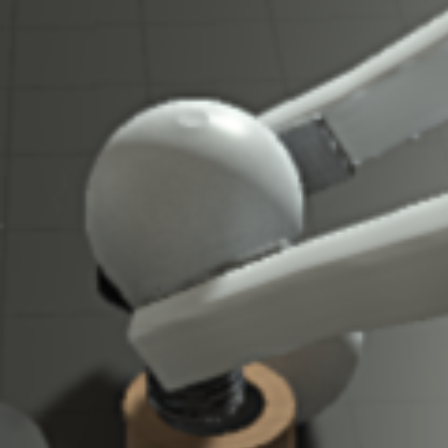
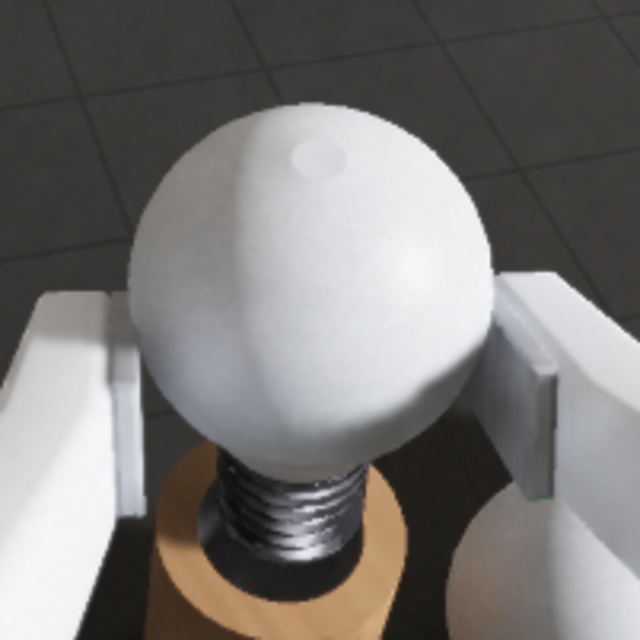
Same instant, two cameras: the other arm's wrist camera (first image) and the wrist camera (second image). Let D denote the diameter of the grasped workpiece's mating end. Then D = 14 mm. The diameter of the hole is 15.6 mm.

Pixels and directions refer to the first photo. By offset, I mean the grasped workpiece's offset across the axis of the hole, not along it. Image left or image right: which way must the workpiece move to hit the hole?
Image right
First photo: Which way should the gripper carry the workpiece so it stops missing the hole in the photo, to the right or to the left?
It should carry it to the right.
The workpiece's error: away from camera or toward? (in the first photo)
Away from the camera.
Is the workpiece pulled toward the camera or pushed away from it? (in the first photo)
pushed
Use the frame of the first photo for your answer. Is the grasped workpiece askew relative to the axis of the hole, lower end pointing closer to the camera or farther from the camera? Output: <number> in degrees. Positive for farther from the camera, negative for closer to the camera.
4.1
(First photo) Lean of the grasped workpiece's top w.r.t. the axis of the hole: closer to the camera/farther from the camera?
Closer
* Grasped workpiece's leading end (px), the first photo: [194, 393]
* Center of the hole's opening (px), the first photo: [209, 402]
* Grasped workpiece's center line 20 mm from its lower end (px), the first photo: [194, 277]
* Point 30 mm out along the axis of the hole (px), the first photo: [210, 215]
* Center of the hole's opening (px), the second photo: [280, 527]
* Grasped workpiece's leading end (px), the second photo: [289, 502]
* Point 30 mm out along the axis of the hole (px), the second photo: [324, 316]
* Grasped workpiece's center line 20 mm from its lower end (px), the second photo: [300, 371]
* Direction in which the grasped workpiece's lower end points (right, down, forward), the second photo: [0.01, 0.67, 0.74]
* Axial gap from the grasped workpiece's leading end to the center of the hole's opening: 0.6 mm
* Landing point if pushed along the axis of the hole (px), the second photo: [288, 505]
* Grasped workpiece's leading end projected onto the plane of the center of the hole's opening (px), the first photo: [194, 396]
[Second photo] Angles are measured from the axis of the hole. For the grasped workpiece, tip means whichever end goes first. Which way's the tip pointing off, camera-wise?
Away from the camera.
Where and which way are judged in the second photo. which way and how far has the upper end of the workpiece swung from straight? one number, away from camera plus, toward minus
-1.8°
